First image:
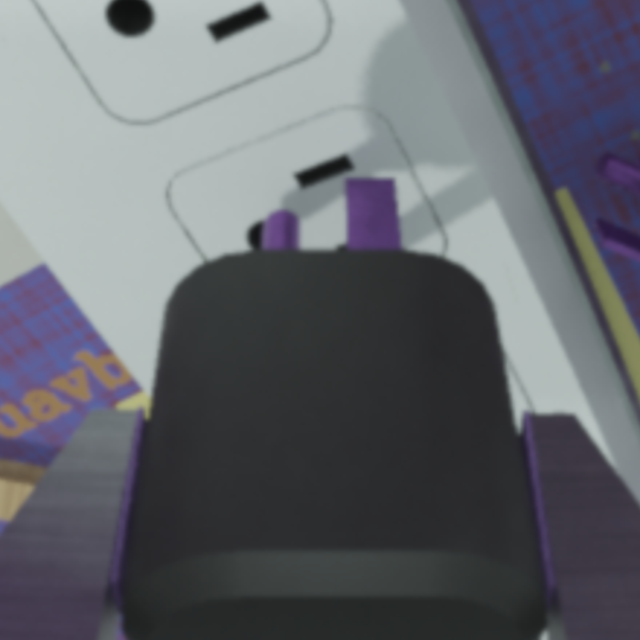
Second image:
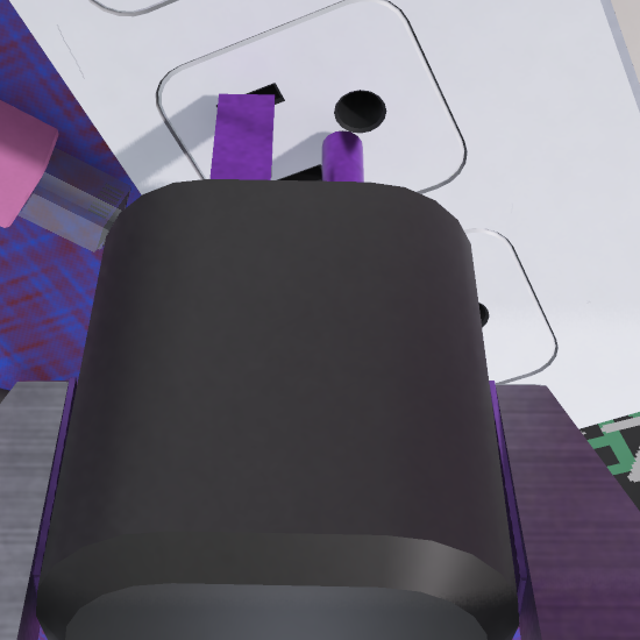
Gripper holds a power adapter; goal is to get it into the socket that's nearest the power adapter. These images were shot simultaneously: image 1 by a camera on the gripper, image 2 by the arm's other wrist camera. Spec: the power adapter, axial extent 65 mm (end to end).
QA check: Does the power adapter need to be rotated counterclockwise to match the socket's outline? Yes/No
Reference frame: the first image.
Yes
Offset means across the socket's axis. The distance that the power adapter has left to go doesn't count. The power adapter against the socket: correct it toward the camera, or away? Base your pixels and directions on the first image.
away
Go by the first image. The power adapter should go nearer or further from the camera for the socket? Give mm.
Further, 1 mm.
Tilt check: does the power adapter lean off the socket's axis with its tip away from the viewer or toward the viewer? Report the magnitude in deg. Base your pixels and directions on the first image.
1° away
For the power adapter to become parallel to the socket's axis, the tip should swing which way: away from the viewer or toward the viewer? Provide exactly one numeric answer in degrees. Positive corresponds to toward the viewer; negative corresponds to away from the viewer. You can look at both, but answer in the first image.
1
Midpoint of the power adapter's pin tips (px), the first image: [328, 222]
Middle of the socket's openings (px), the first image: [308, 222]
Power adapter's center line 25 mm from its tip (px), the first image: [330, 352]
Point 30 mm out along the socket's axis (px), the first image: [304, 384]
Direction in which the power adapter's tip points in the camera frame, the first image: [-0.02, -0.61, 0.80]
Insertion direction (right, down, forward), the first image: [-0.01, -0.62, 0.78]
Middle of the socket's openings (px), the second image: [313, 129]
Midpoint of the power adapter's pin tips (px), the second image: [291, 143]
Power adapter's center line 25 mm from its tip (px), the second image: [287, 292]
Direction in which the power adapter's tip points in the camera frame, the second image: [0.01, -0.65, 0.76]
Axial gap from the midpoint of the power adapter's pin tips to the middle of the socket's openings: 1 mm
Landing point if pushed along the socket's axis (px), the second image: [291, 136]
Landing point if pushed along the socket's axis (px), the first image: [328, 215]
